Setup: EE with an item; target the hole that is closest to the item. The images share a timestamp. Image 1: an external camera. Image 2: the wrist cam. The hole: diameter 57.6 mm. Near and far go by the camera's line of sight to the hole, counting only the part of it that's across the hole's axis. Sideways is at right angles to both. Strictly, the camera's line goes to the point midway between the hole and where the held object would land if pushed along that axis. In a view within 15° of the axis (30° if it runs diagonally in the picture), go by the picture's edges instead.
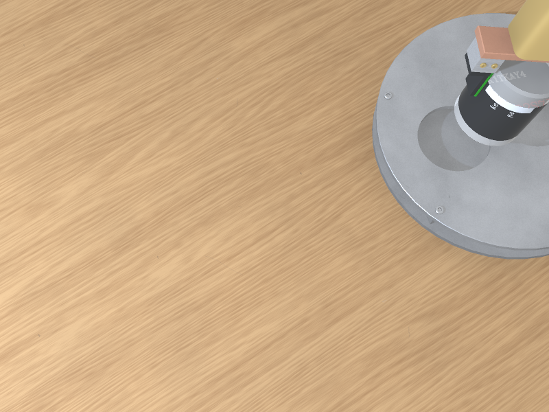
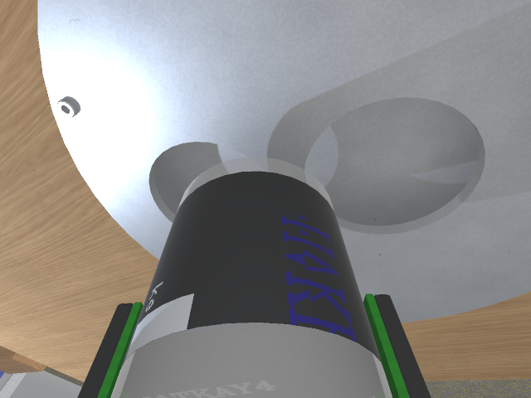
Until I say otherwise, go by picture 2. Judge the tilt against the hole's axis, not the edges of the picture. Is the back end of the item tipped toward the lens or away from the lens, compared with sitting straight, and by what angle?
Toward the lens, 7°

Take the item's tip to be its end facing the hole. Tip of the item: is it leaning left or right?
Left.

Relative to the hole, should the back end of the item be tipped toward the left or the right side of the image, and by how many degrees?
Toward the left side, 9 degrees

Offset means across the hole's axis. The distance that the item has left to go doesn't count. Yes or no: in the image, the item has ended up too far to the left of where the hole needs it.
No

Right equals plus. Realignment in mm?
-17.4 mm

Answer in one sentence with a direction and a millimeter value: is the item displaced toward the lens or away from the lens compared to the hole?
It is displaced 15.0 mm toward the lens.

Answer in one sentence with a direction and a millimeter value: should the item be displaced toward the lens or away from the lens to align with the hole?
It should be displaced 15.0 mm away from the lens.
